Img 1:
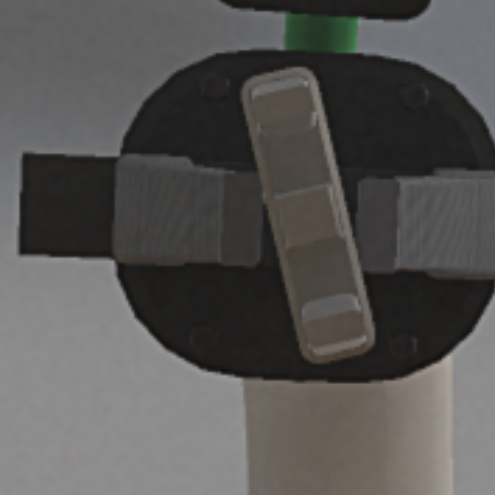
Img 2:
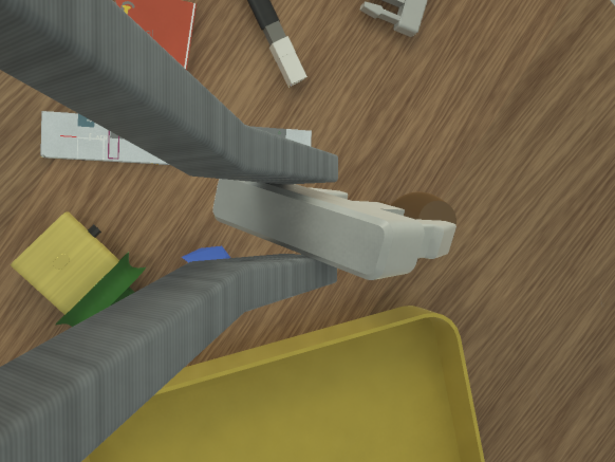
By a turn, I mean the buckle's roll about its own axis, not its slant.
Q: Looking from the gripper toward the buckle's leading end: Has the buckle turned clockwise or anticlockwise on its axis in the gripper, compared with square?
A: Clockwise
